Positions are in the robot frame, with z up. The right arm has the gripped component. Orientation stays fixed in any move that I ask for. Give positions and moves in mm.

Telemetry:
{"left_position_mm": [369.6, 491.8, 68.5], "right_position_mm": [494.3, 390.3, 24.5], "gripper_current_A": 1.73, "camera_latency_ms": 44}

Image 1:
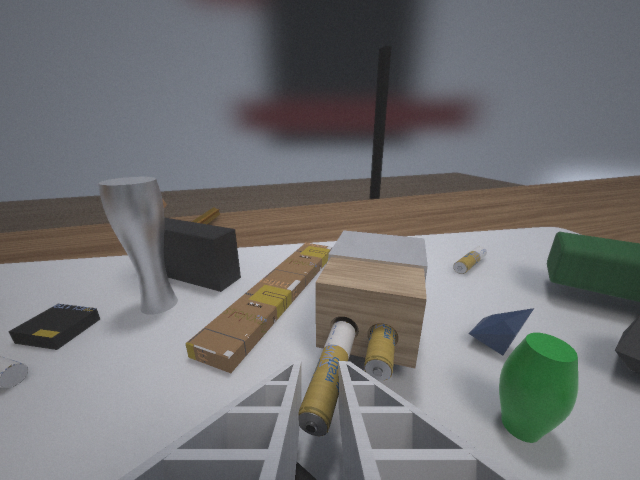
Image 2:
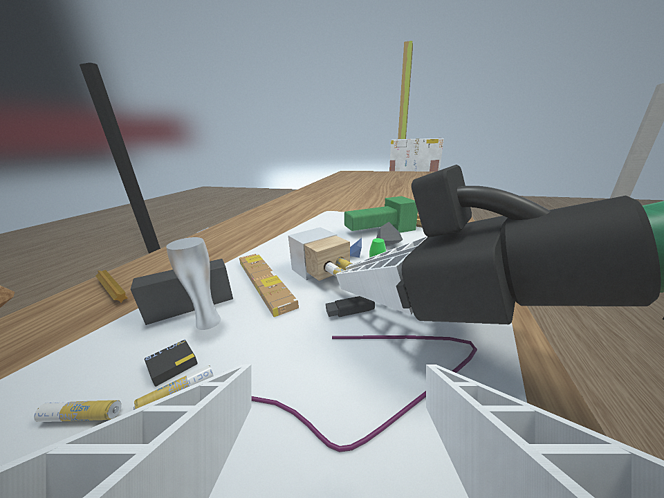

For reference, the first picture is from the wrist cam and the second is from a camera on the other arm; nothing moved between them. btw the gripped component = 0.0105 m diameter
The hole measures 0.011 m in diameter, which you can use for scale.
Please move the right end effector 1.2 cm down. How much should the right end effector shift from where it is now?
[0.0, 0.0, -12.0]
